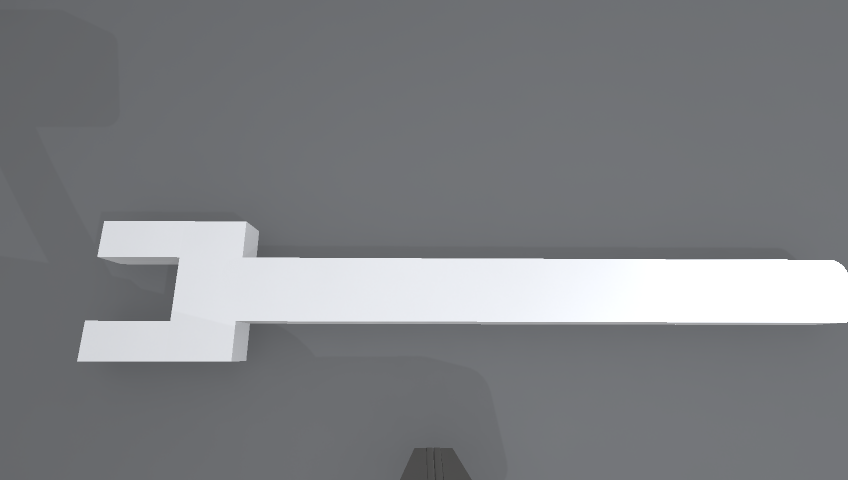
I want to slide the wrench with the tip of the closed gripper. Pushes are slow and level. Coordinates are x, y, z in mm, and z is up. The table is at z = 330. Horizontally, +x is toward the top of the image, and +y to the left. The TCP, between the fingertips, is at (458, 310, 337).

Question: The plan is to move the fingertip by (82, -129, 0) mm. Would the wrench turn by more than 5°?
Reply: Yes

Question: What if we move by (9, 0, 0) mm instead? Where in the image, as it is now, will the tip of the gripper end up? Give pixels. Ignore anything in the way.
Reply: (433, 436)

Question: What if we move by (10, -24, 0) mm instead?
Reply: (498, 434)
